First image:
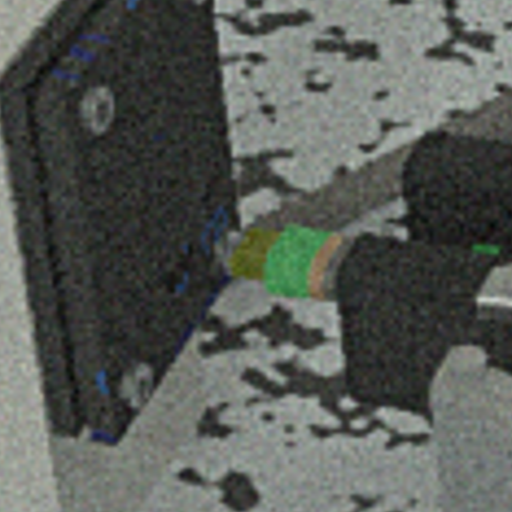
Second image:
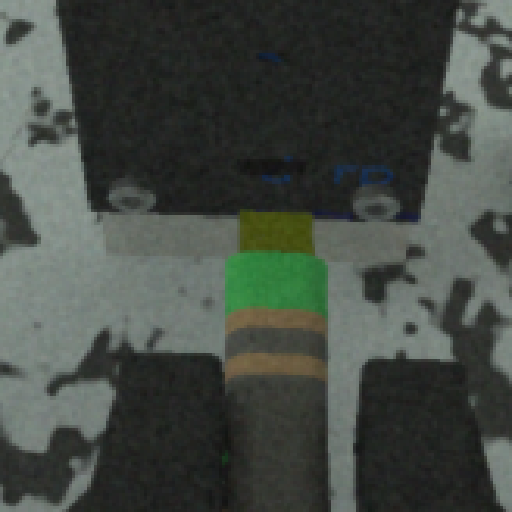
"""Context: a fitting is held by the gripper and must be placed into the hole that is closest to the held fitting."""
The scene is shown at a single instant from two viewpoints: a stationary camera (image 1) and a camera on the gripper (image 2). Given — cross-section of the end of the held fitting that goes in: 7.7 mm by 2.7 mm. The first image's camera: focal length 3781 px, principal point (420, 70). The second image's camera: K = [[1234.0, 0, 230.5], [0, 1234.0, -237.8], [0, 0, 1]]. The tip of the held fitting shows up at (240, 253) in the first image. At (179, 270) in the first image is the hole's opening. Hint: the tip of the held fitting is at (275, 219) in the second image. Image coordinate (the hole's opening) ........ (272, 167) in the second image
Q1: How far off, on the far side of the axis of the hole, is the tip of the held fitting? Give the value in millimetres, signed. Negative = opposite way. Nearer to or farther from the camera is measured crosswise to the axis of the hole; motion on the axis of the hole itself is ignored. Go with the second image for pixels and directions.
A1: -4.0
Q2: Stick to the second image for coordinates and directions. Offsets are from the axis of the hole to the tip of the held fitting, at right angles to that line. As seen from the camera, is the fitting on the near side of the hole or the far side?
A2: near
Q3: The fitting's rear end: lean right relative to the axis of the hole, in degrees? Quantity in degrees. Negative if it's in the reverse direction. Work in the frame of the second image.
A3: 1
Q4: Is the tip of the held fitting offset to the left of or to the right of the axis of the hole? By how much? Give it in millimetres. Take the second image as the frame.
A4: Right, 0.5 mm
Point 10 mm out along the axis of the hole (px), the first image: (254, 284)
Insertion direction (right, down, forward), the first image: [-0.93, -0.15, 0.34]
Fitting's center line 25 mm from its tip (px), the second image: (276, 480)
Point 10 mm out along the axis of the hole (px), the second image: (270, 252)
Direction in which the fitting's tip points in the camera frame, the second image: [0.02, -0.64, 0.76]
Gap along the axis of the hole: 8.4 mm
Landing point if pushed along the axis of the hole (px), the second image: (276, 147)
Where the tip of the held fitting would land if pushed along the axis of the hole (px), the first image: (177, 241)
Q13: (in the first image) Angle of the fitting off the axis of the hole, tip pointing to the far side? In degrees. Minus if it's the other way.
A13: 0
